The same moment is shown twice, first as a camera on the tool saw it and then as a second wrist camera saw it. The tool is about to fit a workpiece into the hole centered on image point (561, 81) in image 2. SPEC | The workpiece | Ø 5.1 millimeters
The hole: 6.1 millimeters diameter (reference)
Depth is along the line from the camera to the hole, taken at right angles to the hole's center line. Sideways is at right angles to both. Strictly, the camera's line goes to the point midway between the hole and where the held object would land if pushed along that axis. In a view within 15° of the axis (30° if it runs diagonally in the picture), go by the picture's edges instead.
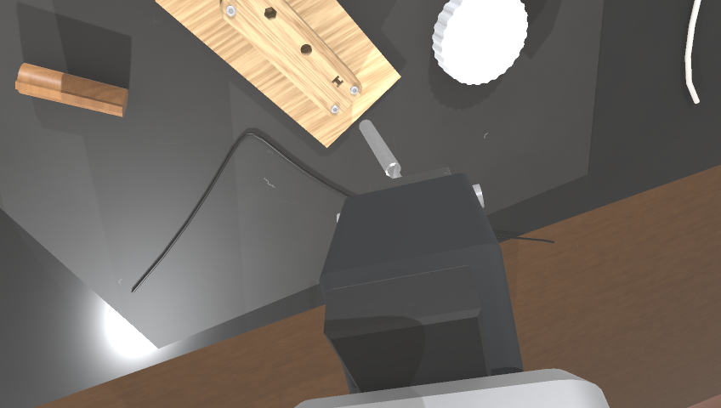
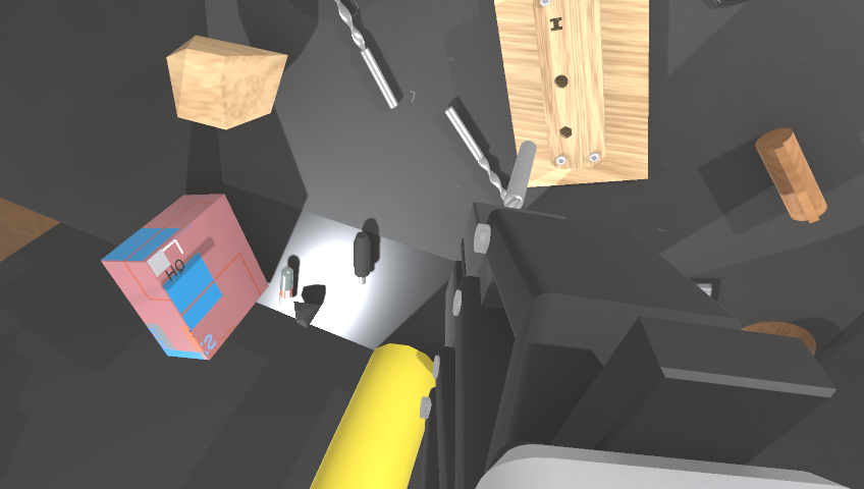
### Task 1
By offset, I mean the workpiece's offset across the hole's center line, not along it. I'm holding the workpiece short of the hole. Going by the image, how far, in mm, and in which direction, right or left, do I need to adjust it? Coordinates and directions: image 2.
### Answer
6.0 mm, right

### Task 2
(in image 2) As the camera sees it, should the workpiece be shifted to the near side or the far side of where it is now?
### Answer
the far side
